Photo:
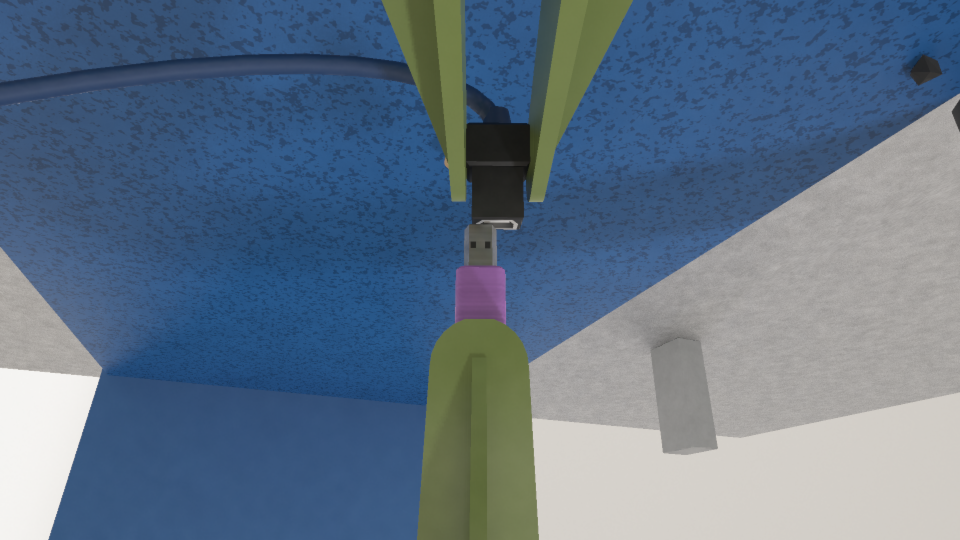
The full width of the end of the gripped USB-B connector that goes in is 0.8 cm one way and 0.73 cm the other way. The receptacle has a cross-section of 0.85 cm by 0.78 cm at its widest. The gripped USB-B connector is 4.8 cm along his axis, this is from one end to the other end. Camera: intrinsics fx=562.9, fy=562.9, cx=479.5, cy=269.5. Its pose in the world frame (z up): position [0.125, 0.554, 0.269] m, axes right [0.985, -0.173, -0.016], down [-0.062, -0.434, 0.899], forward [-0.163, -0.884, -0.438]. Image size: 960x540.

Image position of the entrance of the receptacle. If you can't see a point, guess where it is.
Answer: (496, 224)

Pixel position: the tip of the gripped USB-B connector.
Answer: (480, 230)

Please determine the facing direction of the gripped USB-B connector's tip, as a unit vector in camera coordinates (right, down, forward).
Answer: [0.00, -0.92, 0.39]

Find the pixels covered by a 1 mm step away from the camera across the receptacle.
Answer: 0.9

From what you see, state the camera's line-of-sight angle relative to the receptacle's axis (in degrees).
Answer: 76 degrees

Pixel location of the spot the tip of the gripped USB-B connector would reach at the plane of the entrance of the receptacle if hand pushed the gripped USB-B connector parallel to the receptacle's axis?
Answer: (480, 224)

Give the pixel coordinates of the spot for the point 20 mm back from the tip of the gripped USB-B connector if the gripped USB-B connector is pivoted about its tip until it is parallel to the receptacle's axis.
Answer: (479, 310)

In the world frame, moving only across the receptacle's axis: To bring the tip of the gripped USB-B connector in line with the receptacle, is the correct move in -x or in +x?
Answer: +x

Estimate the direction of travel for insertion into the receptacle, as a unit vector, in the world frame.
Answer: [0.04, 0.29, -0.96]

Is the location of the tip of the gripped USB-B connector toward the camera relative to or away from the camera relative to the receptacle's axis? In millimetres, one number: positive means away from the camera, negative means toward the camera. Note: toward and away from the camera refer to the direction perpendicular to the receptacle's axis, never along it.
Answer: +0.2

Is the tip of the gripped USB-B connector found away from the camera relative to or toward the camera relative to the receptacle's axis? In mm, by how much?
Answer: away, 0.2 mm

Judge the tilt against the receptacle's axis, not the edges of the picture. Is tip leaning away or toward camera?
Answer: away

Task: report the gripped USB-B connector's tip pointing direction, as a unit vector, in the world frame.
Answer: [-0.01, 0.06, -1.00]

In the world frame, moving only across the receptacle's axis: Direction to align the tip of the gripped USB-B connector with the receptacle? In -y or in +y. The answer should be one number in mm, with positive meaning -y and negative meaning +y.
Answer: +0.5

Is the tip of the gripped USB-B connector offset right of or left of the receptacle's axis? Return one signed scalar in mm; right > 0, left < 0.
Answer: -4.1

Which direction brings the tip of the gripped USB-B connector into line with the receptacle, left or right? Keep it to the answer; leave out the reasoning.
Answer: right

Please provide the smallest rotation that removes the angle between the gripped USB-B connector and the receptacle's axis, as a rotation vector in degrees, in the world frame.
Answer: [14, -3, 0]

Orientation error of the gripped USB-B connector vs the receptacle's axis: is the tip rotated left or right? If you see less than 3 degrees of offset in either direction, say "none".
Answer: none
